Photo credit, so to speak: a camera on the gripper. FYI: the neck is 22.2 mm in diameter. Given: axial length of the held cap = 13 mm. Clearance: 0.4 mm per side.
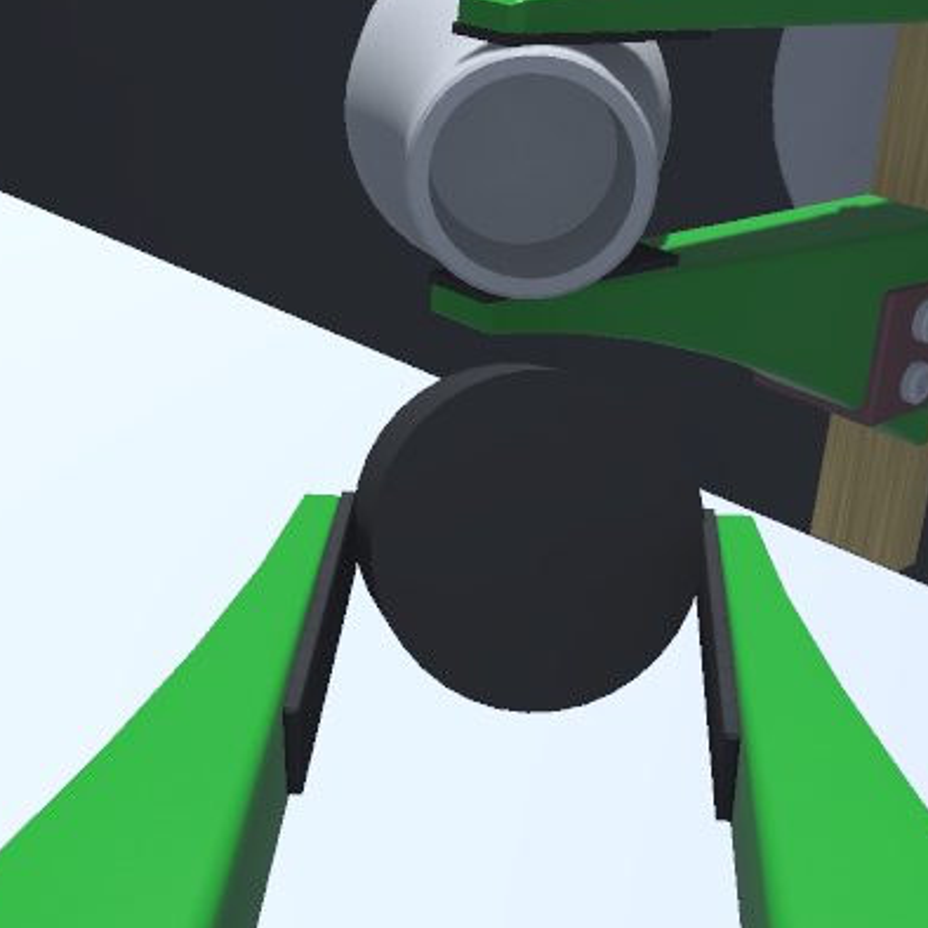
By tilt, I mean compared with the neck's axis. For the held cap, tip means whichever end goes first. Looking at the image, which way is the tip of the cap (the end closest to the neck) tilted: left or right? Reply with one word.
left
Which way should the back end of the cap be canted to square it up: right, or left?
It should be canted left.
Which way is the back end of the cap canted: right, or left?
It's canted right.
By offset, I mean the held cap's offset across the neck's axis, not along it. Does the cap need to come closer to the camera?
Yes.
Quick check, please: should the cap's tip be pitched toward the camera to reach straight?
Yes
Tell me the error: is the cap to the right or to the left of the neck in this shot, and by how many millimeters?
To the left, 8 millimeters
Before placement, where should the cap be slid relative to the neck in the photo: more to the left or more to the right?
It should be slid more to the right.
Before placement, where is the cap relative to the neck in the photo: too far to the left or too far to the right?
It's too far to the left.
